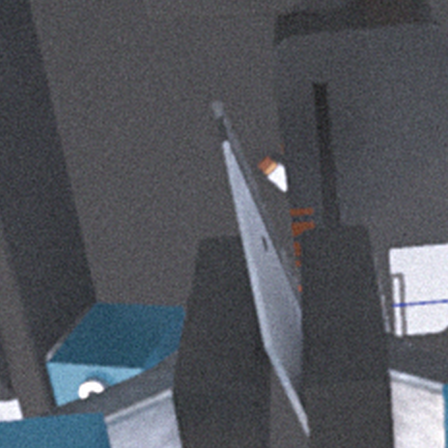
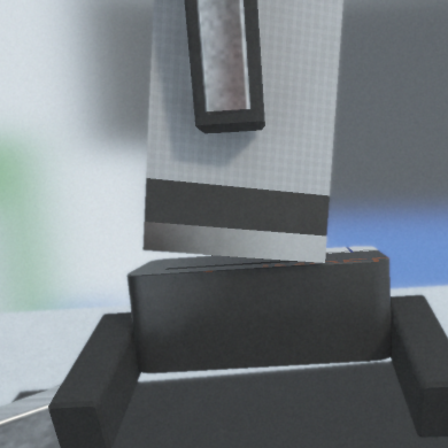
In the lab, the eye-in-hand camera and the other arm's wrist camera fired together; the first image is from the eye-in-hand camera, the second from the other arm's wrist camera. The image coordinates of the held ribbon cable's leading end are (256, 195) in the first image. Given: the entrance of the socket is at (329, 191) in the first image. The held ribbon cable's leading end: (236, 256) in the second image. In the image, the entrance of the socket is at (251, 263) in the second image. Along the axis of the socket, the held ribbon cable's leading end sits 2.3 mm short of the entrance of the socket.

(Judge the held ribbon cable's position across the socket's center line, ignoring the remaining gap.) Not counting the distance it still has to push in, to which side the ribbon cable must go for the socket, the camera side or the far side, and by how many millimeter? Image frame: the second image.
To the far side, 8.6 mm.

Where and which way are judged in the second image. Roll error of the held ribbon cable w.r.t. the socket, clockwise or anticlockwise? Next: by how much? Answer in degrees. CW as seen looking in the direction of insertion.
14° anticlockwise

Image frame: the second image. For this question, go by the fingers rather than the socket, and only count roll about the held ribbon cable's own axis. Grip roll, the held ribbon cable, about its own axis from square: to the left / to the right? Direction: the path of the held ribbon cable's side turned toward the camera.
Right

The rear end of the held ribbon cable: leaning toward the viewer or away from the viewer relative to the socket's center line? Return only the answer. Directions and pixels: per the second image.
Away

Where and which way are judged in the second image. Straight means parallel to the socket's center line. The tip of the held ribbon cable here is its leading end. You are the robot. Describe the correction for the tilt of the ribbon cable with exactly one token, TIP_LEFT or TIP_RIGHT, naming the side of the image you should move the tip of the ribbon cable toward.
TIP_RIGHT

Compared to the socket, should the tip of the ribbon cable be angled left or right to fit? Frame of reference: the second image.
Right.

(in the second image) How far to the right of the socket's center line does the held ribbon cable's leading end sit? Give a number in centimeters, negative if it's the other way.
-0.21
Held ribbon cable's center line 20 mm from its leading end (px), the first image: (280, 292)
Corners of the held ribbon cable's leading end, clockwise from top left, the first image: (213, 104), (220, 102), (294, 274), (287, 276)
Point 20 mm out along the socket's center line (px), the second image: (241, 135)
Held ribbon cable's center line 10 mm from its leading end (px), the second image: (240, 187)
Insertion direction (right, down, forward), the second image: [0.06, 0.97, 0.22]
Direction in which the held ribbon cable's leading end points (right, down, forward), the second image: [-0.06, 0.99, 0.08]
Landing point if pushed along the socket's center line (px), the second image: (238, 272)
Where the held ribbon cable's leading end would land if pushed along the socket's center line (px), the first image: (257, 187)

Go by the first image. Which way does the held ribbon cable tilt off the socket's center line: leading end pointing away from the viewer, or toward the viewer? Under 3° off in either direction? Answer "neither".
Toward
